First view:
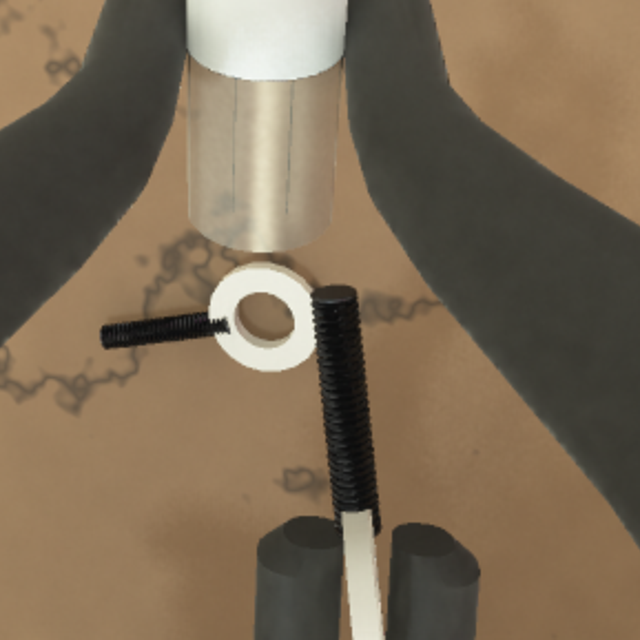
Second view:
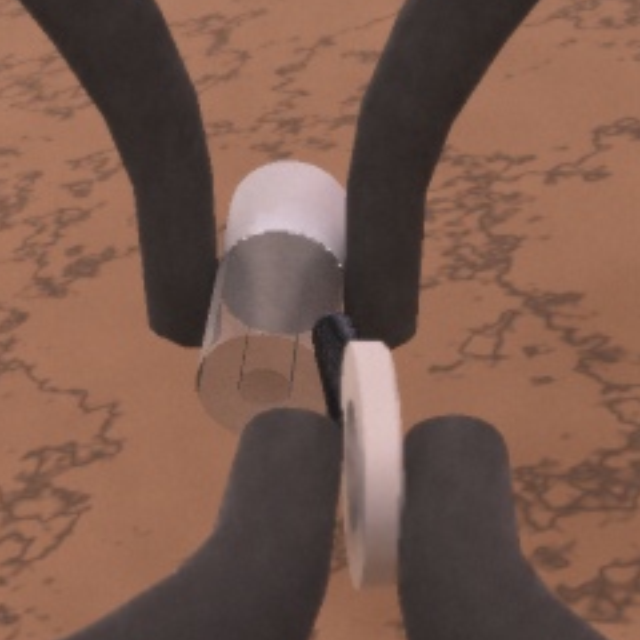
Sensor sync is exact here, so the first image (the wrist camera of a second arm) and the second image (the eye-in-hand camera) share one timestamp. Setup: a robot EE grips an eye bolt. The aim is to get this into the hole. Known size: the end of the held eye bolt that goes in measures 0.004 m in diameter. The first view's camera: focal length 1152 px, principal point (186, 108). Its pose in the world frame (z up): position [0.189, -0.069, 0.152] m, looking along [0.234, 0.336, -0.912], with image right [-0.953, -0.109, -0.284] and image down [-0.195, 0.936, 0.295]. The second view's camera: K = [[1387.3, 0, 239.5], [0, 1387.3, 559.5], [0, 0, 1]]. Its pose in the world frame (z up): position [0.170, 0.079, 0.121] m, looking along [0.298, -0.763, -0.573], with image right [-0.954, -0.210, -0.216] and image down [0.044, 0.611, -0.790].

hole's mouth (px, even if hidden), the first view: (259, 210)
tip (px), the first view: (333, 291)
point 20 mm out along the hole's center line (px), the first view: (253, 385)
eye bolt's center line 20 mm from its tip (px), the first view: (357, 518)
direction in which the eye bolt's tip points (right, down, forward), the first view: [-0.12, -0.98, -0.16]
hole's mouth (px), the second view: (264, 389)
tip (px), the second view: (334, 333)
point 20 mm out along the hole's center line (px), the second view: (240, 550)
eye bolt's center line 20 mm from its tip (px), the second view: (359, 427)
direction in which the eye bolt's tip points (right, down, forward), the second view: [-0.03, -0.48, 0.88]
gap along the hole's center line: 2 mm
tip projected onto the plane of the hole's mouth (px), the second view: (335, 318)
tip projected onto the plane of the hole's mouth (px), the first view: (335, 270)
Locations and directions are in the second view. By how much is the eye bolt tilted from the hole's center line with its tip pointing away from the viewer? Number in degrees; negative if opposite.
19
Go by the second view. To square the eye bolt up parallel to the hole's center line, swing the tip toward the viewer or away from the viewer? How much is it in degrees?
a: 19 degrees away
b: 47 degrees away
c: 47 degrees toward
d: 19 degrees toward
d
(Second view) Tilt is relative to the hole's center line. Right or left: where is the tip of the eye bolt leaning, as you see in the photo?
left
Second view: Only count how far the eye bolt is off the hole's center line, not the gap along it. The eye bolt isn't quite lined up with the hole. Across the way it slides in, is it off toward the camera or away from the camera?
toward
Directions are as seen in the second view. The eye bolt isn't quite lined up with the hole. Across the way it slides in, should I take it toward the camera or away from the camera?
away
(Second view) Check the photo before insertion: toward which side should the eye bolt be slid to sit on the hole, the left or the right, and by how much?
The left, 5 mm
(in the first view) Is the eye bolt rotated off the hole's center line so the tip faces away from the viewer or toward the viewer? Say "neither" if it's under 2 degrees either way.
away
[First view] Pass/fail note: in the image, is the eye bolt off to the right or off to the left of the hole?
Off to the right
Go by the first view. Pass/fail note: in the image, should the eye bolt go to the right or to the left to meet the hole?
To the left
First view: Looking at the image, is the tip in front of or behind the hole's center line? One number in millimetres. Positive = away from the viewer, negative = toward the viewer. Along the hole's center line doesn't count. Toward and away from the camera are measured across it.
-8
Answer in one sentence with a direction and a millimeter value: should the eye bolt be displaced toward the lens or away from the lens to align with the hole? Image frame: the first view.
It should be displaced 8 mm away from the lens.
